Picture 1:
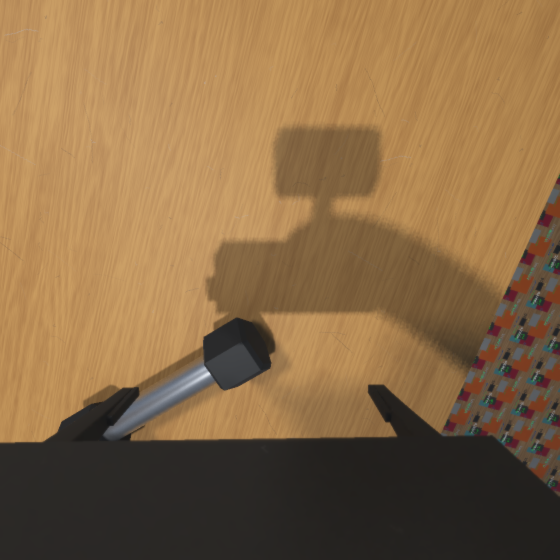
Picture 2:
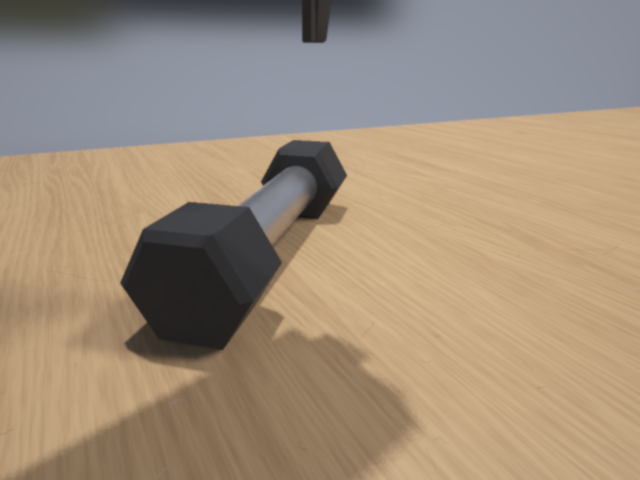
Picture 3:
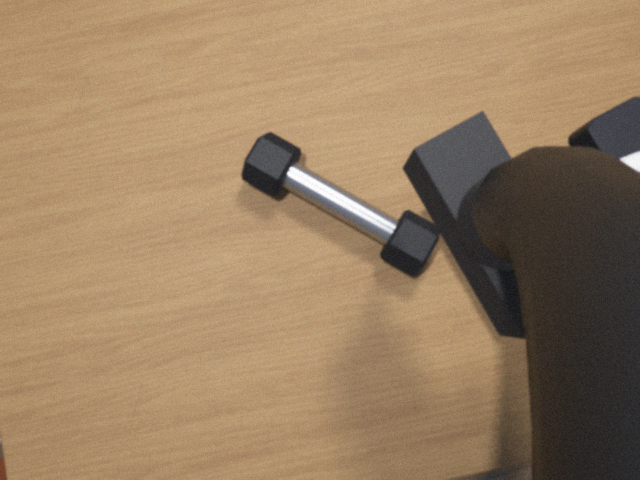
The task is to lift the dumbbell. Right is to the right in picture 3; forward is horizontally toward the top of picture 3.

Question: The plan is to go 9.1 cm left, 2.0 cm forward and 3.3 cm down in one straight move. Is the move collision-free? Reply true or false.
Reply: true
